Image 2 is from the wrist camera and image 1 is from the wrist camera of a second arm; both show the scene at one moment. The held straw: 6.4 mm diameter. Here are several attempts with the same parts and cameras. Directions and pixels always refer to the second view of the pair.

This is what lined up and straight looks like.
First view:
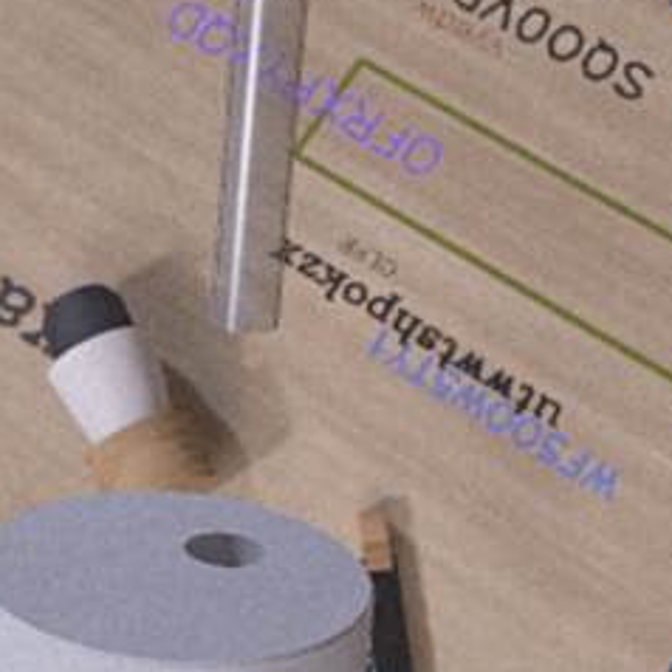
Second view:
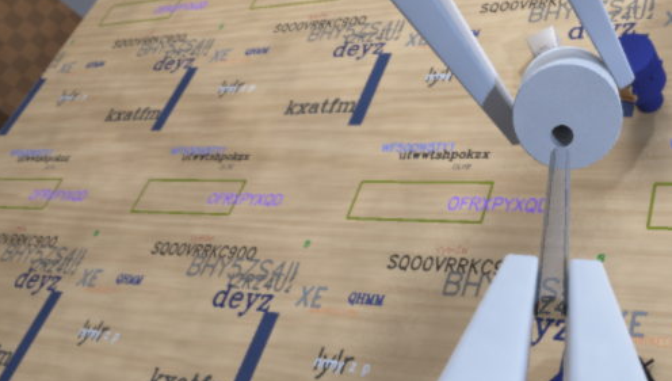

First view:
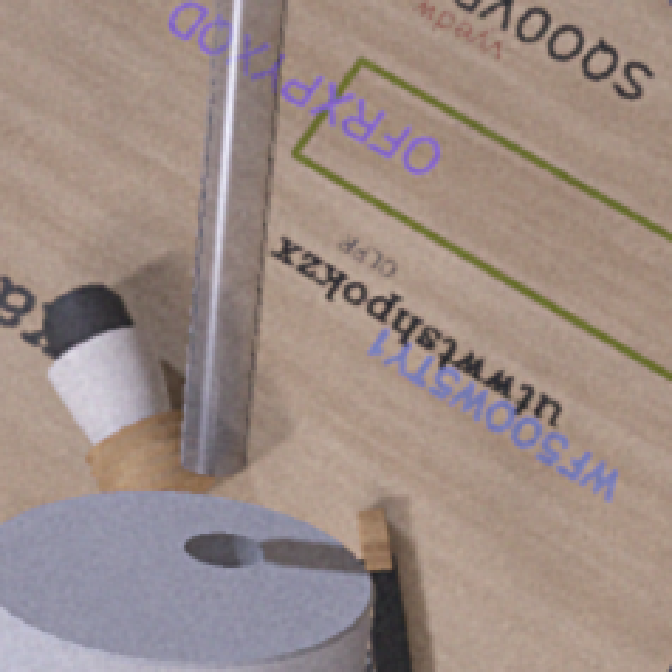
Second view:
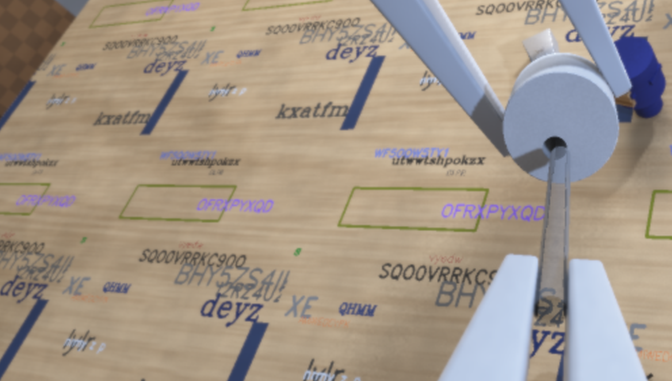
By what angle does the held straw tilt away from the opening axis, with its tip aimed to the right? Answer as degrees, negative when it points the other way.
0

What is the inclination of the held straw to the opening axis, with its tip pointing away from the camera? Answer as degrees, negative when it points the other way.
0

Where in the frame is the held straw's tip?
[560, 156]
